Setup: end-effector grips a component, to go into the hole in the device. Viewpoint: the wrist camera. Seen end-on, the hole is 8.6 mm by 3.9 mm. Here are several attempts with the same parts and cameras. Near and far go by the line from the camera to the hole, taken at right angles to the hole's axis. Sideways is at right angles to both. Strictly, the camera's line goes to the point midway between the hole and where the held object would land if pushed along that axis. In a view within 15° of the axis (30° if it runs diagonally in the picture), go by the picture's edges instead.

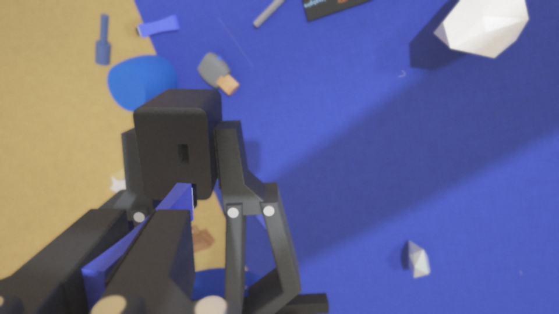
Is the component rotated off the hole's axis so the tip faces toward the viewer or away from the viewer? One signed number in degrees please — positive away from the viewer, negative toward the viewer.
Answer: 0
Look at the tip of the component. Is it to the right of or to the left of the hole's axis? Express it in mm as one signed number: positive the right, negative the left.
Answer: +9
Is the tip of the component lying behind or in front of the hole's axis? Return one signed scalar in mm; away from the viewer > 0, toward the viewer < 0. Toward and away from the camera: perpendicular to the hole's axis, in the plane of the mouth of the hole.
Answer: +4
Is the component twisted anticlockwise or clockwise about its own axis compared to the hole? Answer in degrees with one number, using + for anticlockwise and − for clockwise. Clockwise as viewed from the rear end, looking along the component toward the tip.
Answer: 0

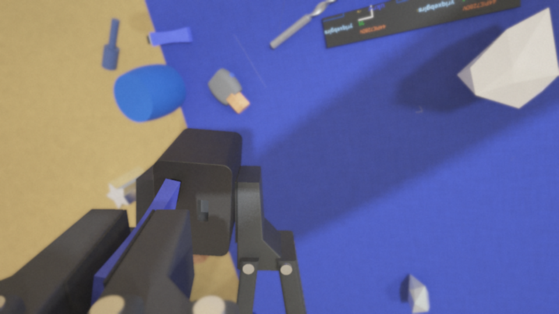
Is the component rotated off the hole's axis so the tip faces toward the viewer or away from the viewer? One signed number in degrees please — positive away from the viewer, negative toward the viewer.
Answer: +2
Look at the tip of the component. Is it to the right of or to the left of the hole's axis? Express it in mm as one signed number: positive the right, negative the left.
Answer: -12
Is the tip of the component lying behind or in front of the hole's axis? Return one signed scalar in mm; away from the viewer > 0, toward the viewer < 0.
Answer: -3
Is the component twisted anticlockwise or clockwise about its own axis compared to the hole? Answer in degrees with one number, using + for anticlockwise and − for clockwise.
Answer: -10

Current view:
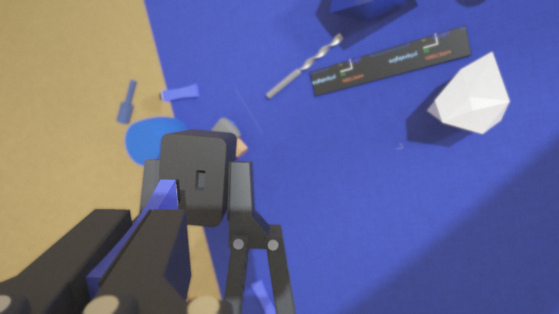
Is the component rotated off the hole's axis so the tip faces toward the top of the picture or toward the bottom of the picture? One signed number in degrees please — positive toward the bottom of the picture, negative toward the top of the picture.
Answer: -13
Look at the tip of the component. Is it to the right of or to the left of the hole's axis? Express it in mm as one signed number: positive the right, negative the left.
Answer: -3
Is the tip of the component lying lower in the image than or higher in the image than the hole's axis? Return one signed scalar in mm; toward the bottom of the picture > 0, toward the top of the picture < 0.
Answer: -1
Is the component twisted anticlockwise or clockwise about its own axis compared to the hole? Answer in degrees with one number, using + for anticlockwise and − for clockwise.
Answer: +4

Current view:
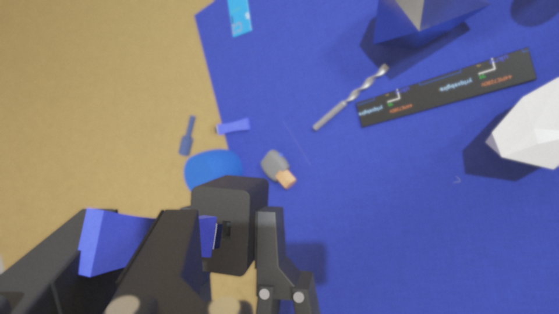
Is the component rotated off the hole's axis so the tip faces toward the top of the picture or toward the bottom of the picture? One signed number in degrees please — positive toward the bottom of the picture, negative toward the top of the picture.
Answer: +16
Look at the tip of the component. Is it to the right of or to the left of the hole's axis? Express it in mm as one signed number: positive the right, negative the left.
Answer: +7
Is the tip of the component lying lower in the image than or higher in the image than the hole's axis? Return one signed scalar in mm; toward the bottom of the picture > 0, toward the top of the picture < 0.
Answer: -7
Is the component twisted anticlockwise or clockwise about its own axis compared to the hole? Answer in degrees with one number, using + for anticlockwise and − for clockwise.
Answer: +1

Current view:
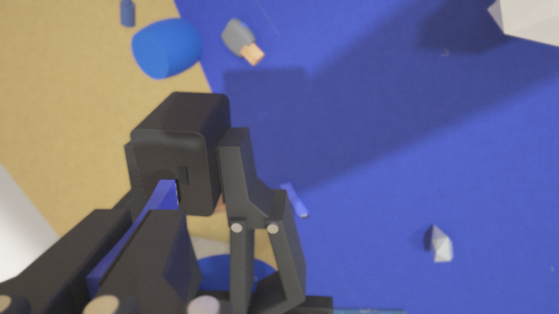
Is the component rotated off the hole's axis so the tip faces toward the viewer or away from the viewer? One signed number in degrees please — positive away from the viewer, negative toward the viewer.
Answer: +13
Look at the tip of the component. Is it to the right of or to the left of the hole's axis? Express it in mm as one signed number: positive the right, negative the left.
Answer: 0
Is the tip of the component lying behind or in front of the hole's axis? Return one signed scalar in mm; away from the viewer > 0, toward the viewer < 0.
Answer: 0
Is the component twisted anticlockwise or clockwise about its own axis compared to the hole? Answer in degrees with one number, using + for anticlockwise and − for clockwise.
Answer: +2

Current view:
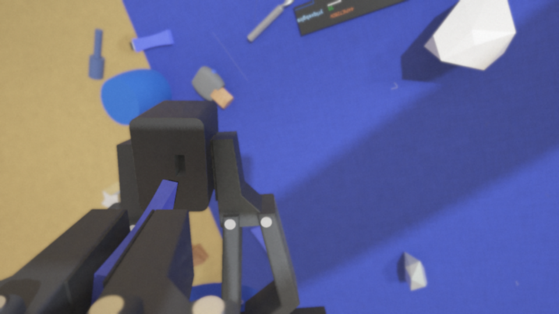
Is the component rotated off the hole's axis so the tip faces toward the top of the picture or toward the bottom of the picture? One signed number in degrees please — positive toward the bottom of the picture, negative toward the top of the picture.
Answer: 0
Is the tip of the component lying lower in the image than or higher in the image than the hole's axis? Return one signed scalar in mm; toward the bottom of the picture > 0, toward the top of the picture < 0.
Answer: +4
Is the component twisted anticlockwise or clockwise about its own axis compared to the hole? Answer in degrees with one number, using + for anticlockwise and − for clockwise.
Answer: -14

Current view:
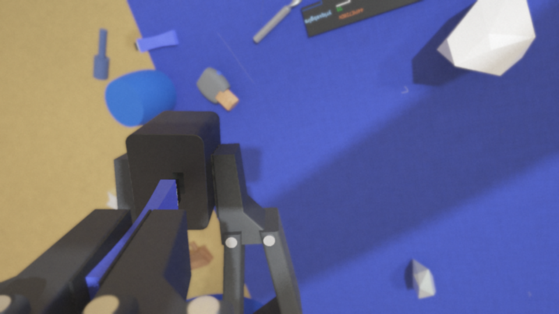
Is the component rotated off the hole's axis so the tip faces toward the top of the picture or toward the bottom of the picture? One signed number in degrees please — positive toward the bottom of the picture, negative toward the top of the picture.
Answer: 0
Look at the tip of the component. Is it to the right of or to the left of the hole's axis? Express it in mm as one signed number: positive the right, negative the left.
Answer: 0
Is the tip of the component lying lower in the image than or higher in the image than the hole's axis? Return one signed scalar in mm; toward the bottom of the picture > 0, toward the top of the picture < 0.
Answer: 0
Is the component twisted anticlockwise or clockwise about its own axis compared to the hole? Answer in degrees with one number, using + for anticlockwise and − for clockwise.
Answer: 0

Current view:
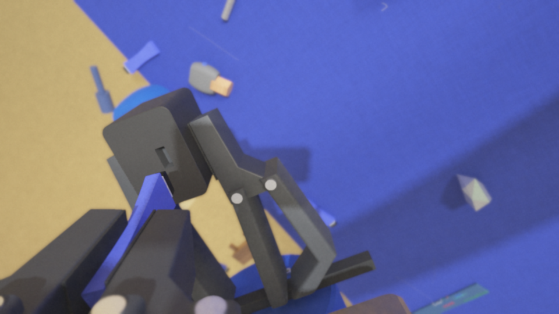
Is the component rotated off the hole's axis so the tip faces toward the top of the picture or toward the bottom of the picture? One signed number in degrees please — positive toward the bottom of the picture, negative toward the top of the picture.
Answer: -4
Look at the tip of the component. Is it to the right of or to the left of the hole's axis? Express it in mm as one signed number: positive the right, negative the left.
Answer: +4
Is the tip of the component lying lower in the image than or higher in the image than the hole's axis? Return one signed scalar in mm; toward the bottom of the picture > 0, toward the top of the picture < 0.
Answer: +3
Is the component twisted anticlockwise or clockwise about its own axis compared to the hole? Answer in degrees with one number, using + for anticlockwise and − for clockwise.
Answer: -5
